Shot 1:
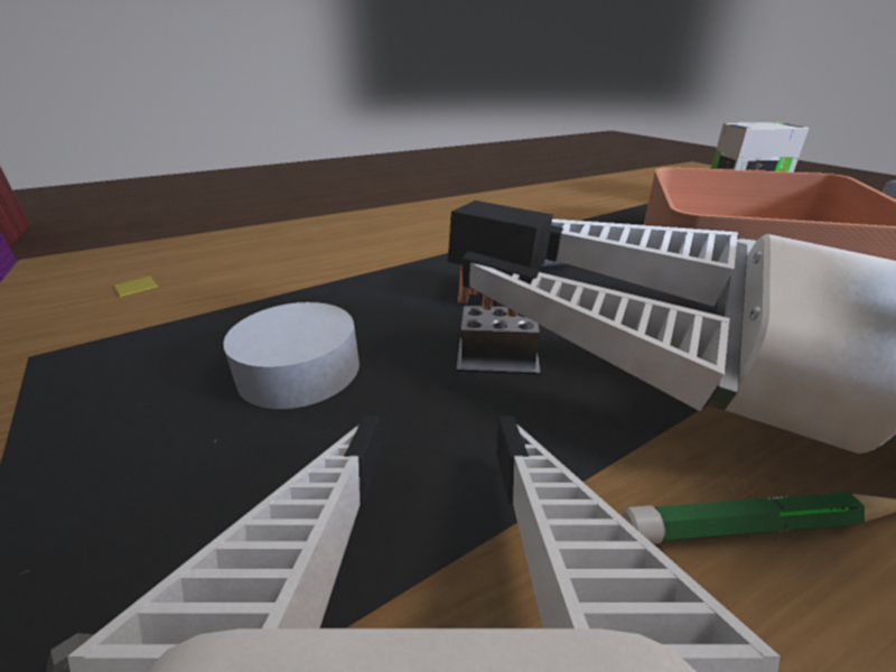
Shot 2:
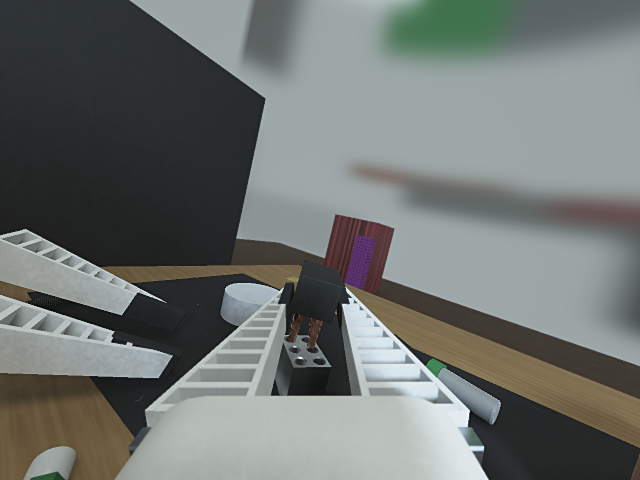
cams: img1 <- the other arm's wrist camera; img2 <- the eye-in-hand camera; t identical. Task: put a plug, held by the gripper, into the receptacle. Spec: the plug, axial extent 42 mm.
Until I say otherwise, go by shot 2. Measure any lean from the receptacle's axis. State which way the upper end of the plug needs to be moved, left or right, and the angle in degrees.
Left, 4 degrees
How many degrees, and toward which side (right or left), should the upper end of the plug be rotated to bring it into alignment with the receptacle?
4° to the left
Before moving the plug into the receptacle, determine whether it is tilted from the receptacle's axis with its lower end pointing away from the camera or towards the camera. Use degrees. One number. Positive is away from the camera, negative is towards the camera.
+3
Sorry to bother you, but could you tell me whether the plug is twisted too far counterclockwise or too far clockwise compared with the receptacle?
Clockwise
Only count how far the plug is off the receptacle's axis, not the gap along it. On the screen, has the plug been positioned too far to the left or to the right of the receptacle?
It has been positioned too far to the left.
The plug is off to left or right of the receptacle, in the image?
Left
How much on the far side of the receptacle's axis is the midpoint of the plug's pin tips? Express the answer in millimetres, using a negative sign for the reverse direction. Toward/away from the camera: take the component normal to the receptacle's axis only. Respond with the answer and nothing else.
+3.1
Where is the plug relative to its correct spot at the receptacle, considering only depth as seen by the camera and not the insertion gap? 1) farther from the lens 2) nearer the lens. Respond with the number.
1
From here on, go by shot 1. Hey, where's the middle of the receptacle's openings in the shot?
x=499, y=318
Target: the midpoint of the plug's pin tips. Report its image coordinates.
x=491, y=303
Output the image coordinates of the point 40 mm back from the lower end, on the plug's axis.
x=502, y=218
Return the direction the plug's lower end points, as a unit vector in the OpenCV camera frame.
[-0.07, 0.87, 0.49]
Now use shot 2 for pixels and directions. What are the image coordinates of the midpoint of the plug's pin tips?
x=302, y=332
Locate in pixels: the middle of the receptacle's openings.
x=303, y=349
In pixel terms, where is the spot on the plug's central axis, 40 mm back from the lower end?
x=320, y=275
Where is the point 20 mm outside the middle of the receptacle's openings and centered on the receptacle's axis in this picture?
x=310, y=319
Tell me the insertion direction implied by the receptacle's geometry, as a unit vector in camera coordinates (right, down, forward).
[-0.23, 0.97, 0.07]
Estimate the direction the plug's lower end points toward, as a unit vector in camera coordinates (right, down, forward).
[-0.29, 0.95, 0.13]
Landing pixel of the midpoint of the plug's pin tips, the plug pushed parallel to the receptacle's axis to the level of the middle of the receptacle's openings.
x=299, y=345
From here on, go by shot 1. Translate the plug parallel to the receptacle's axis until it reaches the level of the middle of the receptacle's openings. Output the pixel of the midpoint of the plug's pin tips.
x=491, y=319
